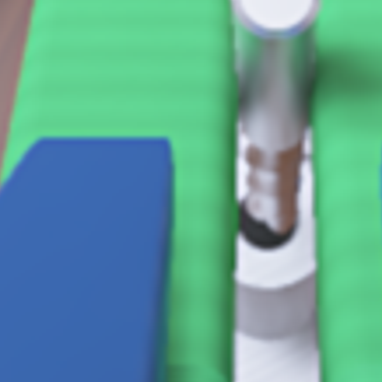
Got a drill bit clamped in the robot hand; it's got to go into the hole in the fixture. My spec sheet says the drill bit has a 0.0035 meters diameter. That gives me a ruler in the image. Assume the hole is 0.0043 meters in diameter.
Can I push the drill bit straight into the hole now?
Yes. It's lined up and straight, so slide it straight in.
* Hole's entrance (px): (267, 218)
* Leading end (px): (273, 208)
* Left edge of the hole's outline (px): (236, 218)
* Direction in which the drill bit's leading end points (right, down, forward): [0.00, 0.35, 0.94]
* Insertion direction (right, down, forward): [0.00, 0.35, 0.94]
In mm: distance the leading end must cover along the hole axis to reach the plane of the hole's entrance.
Can't tell exactly from nearly end-on: roughly 0 to 13 mm. A look from the side would settle it.
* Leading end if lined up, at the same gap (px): (268, 206)
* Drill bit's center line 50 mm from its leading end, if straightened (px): (279, 32)
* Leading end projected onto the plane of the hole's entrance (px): (273, 220)
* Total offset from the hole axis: 0.4 mm
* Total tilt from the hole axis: 0°
